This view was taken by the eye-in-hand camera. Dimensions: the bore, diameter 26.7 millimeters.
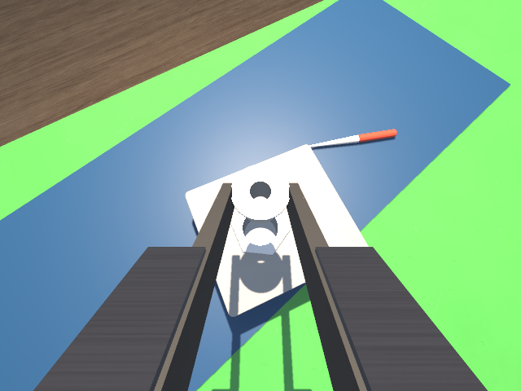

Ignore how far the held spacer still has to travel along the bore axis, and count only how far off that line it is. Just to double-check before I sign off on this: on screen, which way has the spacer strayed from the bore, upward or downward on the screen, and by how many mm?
Upward, 1.6 mm
